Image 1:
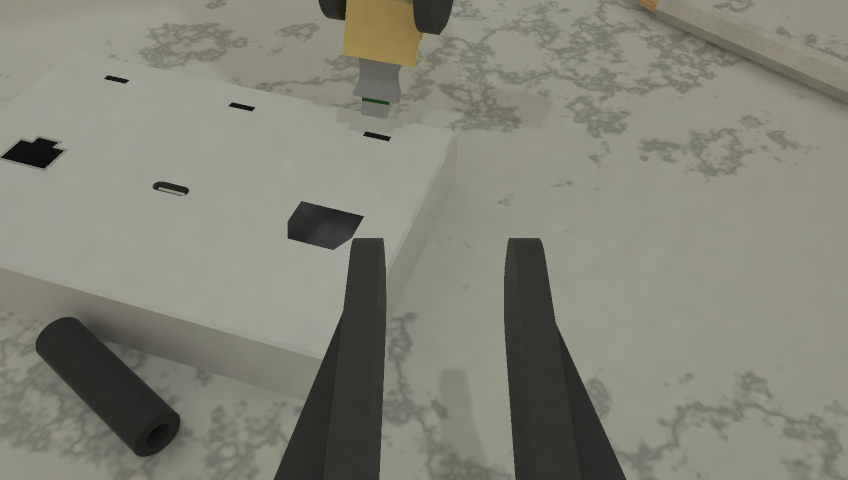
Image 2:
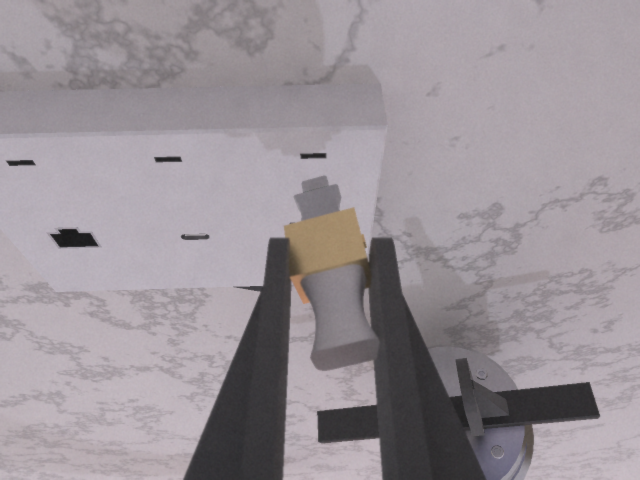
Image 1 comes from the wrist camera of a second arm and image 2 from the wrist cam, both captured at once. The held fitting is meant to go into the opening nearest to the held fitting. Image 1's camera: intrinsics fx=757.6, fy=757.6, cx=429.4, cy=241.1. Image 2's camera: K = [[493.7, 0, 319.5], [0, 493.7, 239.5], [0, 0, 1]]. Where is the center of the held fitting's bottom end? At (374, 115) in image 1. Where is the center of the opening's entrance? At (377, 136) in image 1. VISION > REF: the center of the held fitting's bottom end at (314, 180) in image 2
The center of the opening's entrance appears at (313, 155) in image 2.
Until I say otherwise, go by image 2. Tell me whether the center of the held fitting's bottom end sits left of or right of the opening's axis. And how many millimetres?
0 mm
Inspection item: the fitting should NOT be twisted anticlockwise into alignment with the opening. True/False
True
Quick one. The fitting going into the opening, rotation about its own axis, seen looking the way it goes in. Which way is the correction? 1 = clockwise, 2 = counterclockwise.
1
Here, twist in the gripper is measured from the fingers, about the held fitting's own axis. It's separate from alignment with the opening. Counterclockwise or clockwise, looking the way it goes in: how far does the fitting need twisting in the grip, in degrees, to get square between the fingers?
clockwise, 13.4 degrees
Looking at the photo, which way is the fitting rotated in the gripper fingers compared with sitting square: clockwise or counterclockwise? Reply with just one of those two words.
counterclockwise
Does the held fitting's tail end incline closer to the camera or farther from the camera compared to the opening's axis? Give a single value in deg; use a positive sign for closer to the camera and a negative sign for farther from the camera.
5.2
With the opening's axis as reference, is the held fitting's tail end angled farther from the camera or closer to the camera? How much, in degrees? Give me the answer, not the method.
5.2° closer
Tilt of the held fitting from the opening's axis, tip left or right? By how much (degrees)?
5.8° left
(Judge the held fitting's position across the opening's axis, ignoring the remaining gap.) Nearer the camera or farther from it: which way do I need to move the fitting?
Nearer the camera.
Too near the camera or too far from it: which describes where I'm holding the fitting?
Too far from it.
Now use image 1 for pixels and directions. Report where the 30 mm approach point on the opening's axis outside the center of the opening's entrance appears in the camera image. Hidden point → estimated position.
(373, 26)
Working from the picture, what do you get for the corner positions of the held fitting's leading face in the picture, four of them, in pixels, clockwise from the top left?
(362, 111), (386, 115), (386, 119), (362, 115)
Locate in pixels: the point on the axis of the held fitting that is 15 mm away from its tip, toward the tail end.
(380, 59)
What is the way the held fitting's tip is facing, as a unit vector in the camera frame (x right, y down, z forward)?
[-0.15, 0.74, 0.66]
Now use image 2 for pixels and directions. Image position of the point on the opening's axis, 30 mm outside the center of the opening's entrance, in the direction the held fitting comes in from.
(317, 252)
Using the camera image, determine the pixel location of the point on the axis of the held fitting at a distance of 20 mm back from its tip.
(325, 240)
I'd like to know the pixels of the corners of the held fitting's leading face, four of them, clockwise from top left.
(302, 181), (324, 175), (326, 179), (304, 185)
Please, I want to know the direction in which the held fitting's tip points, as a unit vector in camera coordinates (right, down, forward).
[-0.13, -0.75, 0.65]
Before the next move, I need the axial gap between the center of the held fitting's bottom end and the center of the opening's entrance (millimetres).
7
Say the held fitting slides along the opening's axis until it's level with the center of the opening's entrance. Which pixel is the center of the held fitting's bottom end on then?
(313, 159)
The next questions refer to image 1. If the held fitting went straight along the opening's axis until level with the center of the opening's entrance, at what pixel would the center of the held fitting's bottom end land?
(375, 139)
